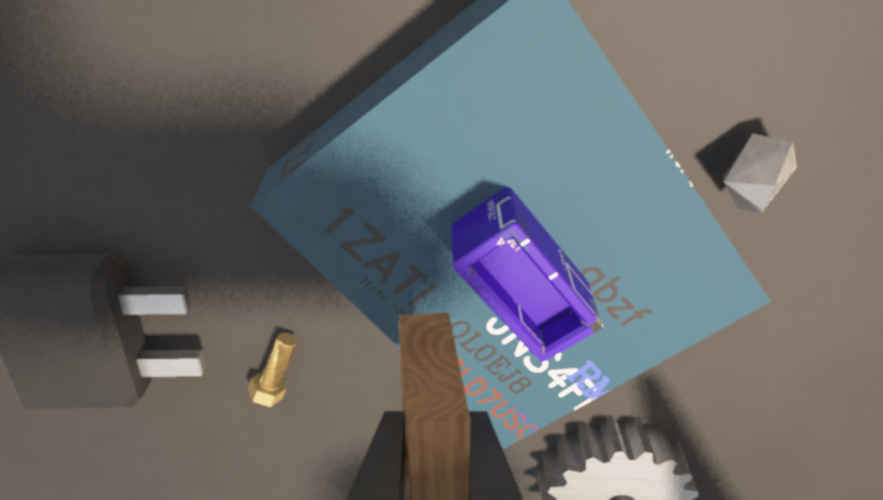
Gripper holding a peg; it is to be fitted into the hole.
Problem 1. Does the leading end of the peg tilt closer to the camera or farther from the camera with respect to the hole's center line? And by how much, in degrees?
farther, 3.3 deg

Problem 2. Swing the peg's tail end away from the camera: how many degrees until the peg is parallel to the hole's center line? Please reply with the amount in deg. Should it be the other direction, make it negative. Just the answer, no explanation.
3.3

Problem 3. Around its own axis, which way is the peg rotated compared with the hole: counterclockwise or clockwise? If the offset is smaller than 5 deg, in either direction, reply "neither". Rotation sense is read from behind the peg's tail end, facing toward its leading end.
clockwise

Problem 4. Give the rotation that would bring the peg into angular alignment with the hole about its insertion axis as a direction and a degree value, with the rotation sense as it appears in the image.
anticlockwise 38.4 deg

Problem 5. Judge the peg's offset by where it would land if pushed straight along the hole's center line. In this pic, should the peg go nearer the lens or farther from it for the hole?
Nearer

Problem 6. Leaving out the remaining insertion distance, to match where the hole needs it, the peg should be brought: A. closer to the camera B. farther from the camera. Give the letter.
A

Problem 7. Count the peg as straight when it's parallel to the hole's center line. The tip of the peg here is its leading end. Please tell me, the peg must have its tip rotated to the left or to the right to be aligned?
To the right.

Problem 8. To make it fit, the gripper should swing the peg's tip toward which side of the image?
Right
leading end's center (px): [424, 367]
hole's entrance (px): [529, 297]
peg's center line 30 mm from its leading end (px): [437, 464]
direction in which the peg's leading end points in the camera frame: [-0.10, -0.45, 0.89]
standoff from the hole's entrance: 6.4 mm
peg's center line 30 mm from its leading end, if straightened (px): [421, 472]
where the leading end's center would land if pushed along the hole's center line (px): [425, 349]
